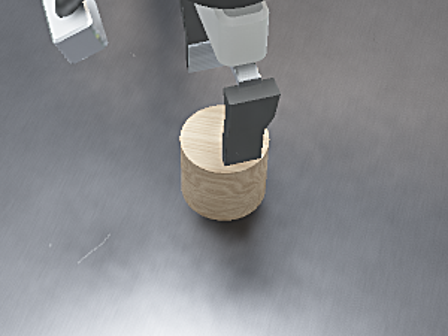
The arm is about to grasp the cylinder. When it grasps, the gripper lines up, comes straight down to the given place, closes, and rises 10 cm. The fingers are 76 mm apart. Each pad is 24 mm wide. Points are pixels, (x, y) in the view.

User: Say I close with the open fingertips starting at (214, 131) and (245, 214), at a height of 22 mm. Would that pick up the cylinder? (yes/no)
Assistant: yes
